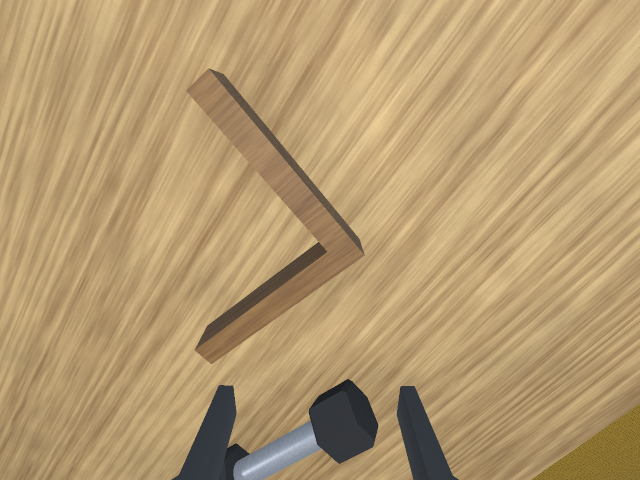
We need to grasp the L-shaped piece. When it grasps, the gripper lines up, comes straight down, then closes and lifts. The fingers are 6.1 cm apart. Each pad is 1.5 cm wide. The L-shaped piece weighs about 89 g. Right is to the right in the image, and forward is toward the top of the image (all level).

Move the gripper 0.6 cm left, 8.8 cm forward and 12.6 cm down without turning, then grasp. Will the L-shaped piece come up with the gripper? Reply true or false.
false

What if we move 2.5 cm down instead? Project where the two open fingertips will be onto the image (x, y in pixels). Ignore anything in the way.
(248, 353) and (385, 354)

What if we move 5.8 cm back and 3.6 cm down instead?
(261, 423) and (373, 423)

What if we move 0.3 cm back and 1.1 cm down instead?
(242, 382) and (391, 382)

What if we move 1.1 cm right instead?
(265, 400) and (428, 400)
